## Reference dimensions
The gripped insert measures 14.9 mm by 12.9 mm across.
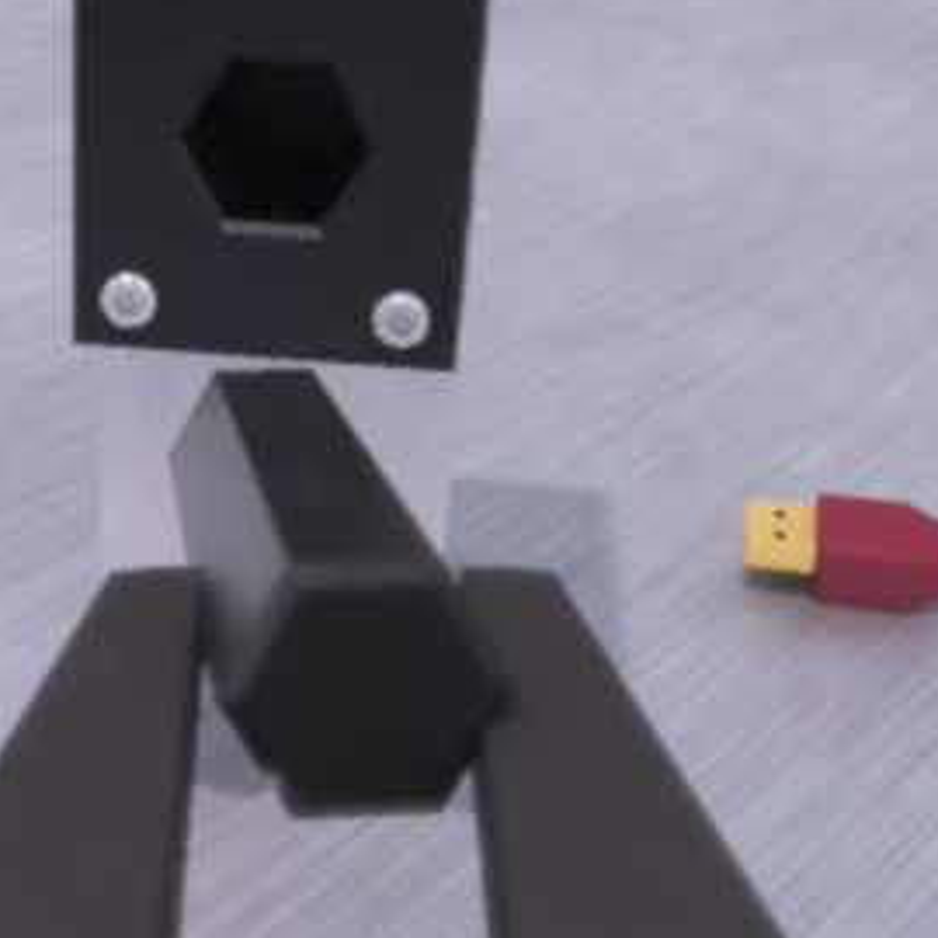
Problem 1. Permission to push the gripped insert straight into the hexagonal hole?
No. Tilt the gripped insert's tail end 5.8° left and 16.8° away from the camera, pivoting on its leading end. Twist it 3.5° clockwise, as seen from its tail end. Move the gripped insert 5.2 mm left and 10.6 mm toward the camera. Then slide it straight in.
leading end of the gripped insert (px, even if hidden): (263, 450)
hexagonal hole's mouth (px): (274, 147)
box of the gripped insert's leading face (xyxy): [186, 379, 340, 521]
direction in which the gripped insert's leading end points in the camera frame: [-0.10, -0.23, 0.97]
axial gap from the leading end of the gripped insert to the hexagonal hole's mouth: 39.7 mm
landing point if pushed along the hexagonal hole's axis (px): (303, 269)
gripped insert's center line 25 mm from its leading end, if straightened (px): (229, 608)
